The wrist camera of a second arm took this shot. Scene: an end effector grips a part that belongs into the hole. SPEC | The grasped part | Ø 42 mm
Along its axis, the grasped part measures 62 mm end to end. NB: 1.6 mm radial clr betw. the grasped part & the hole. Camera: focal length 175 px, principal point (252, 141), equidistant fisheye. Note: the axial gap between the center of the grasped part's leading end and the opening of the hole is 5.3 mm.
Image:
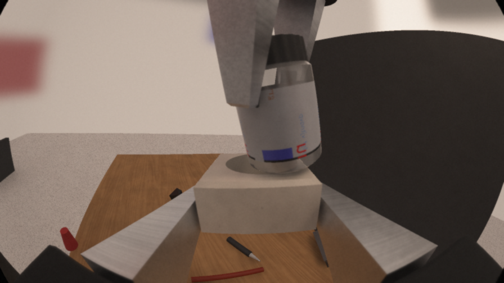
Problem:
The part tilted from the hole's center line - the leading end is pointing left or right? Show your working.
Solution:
Leading end at (285, 156)
50 mm back along its center line: (269, 67)
If it were straight, that would be at (283, 68)
The difference has a component of 14.3 px left
At about 1.87 px/mm, that's 14.3 / 1.87 = 7.6 mm
Its tail end leans asin(7.6 / 50) = 9° that way, so its leading end points right
Answer: right

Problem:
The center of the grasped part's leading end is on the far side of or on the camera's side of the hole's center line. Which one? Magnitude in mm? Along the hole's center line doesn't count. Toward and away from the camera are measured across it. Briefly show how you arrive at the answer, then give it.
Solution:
Leading end at (285, 156), hole at (261, 161)
Gap along the axis ≈ 5.3 mm
Pushed straight in, it lands at (285, 165)
Its miss has a component of 3.6 px towards the camera
Scale that way ≈ 0.48 px/mm
Offset = 3.6 / 0.48 = 7.5 mm
Answer: camera's side, 7.5 mm

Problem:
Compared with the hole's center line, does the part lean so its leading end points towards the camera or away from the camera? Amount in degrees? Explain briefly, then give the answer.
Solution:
If it were straight, the part would be seen about 75° from end-on
It's seen about 64° from end-on
Its tail end leans 75 - 64 = 11° towards the camera, so its leading end points away from the camera
Answer: away, 11 deg
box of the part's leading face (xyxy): [253, 143, 318, 174]
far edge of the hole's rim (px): (263, 153)
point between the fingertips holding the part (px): (271, 104)
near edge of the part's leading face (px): (288, 173)
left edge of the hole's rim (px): (226, 161)
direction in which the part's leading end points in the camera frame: [0.21, 0.92, 0.33]
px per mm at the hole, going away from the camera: 0.5
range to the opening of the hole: 11.0 cm
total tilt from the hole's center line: 14 deg
